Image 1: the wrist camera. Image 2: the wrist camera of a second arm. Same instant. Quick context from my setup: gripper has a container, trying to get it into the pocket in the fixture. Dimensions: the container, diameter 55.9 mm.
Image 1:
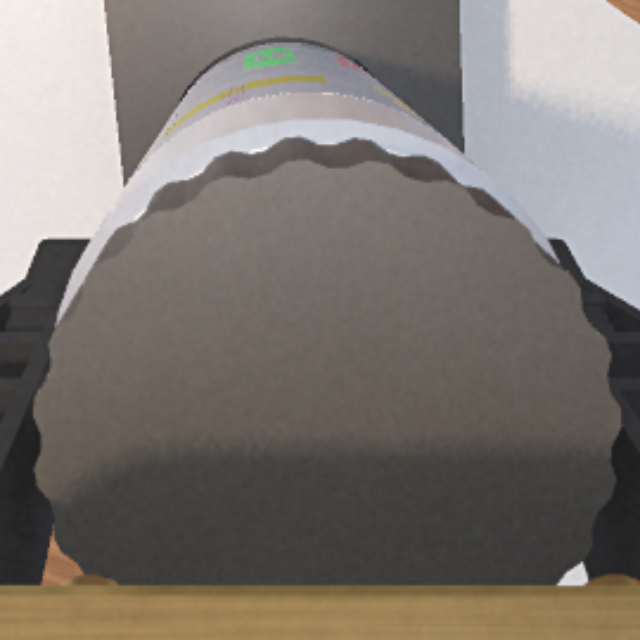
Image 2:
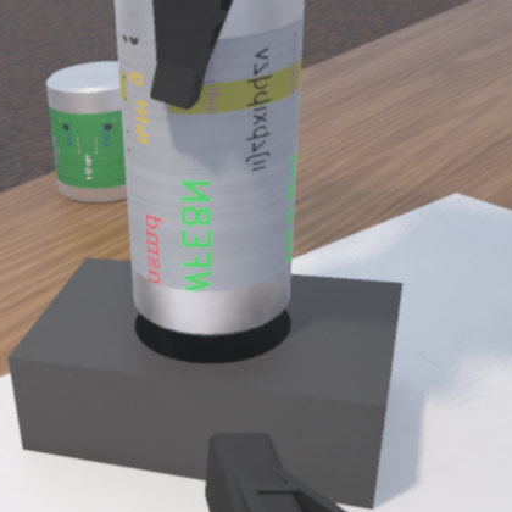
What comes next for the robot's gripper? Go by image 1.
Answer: It's lined up and straight, so guide it straight in.
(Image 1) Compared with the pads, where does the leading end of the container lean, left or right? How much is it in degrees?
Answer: 0.1° left
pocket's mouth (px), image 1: [284, 156]
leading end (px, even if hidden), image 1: [285, 163]
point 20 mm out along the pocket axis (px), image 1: [287, 173]
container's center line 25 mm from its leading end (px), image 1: [289, 186]
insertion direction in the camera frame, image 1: [0.00, -0.20, 0.98]
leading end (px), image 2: [210, 299]
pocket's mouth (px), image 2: [211, 321]
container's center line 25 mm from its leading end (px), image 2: [210, 236]
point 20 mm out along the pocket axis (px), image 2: [211, 273]
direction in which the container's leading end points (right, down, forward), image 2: [0.10, 0.84, 0.54]
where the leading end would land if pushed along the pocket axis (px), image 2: [211, 321]
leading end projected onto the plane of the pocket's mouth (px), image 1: [284, 155]
